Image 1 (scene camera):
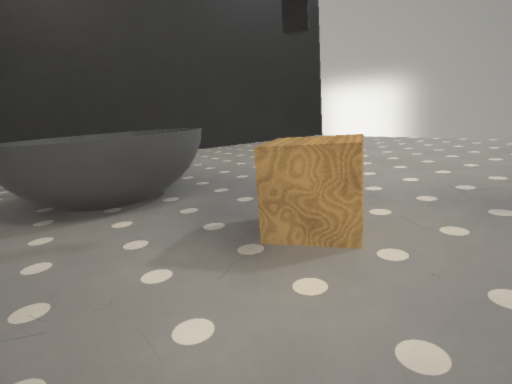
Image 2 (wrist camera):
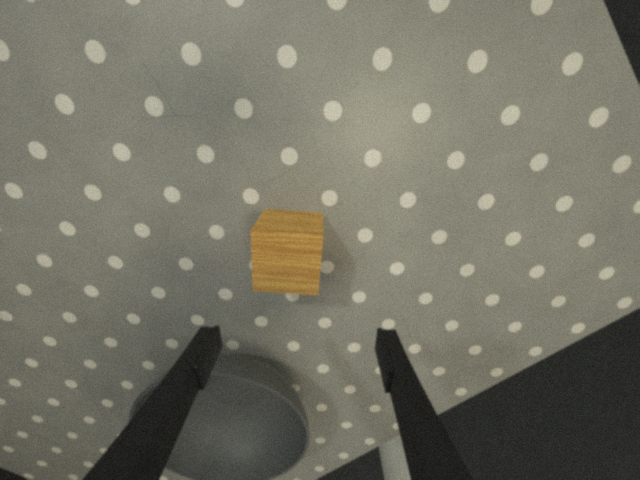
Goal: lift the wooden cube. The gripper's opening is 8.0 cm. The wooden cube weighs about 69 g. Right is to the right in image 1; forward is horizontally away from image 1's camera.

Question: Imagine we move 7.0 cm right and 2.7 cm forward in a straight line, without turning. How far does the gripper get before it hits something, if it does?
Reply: All the way
